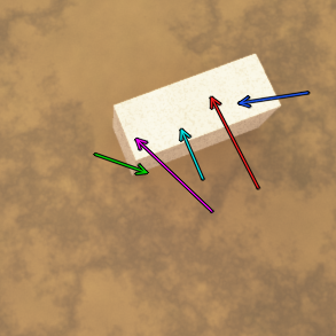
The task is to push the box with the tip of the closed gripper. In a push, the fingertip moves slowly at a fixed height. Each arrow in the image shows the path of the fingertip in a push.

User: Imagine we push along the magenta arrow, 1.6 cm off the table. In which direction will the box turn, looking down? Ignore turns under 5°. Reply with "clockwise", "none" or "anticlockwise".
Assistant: clockwise
